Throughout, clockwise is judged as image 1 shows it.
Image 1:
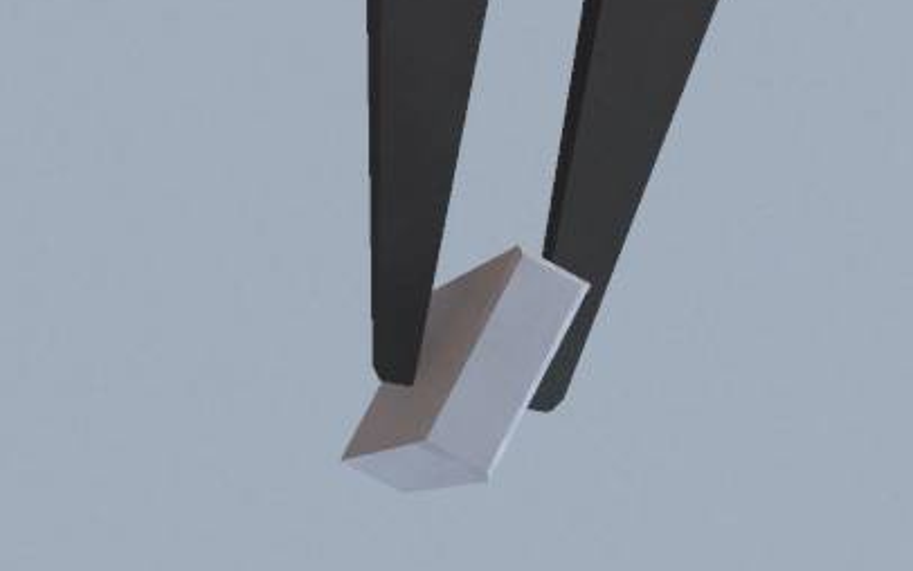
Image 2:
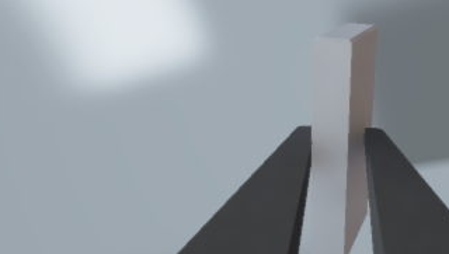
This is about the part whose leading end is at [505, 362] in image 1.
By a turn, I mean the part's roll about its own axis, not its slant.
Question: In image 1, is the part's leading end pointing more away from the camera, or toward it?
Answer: toward
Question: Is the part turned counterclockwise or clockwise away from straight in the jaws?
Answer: clockwise
